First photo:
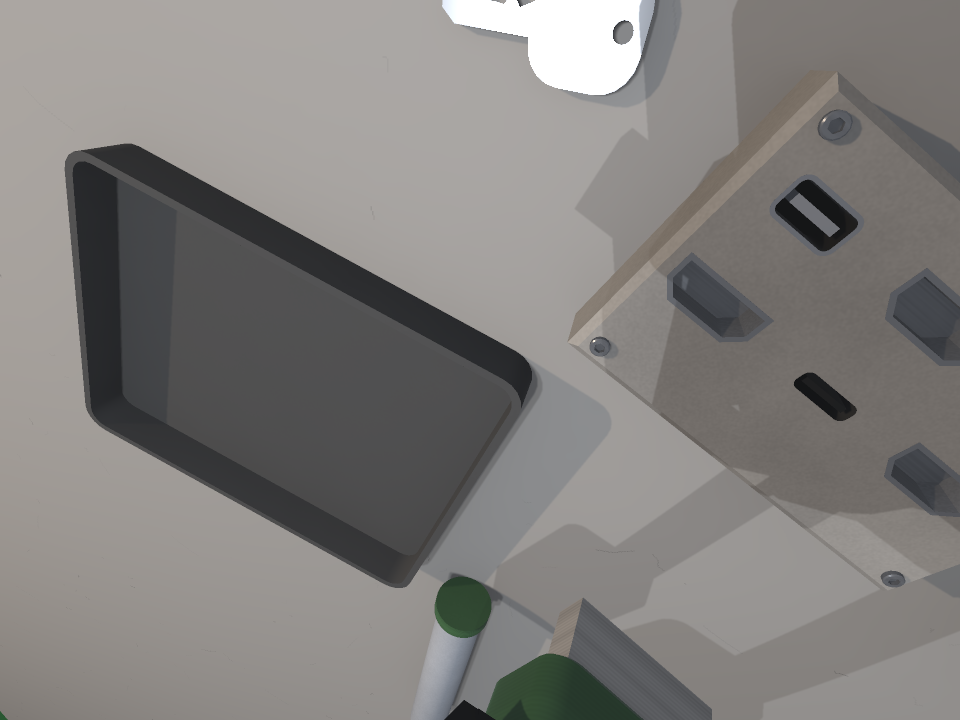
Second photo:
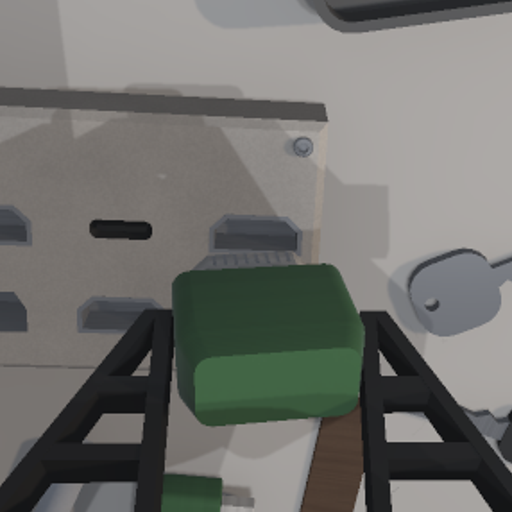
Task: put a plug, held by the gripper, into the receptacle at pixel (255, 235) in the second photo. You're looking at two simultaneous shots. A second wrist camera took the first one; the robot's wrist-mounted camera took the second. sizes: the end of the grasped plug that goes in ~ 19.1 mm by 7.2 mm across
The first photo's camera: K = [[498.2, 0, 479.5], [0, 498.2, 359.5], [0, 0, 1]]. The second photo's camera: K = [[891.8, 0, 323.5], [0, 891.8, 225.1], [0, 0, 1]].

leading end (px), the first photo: x=625, y=661
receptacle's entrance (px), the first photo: x=712, y=304
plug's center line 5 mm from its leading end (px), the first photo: x=620, y=701
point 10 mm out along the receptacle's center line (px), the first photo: x=718, y=325
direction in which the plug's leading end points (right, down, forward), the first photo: [0.37, -0.38, 0.85]
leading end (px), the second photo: x=249, y=272
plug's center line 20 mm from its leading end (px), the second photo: x=266, y=339
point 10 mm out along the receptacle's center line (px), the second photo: x=255, y=252
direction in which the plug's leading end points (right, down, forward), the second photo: [-0.19, -0.42, 0.89]
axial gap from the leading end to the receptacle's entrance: 67.2 mm
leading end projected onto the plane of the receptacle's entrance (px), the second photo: x=256, y=145
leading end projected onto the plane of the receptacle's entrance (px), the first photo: x=636, y=372
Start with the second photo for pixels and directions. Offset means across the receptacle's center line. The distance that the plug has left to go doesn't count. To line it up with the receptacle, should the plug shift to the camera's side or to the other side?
the other side
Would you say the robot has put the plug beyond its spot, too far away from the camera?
No
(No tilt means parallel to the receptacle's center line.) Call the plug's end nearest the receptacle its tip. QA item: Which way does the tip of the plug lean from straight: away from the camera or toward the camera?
The tip leans 2° toward the camera.
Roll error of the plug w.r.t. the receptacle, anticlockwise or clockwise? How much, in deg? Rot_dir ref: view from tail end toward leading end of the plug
anticlockwise, 2°
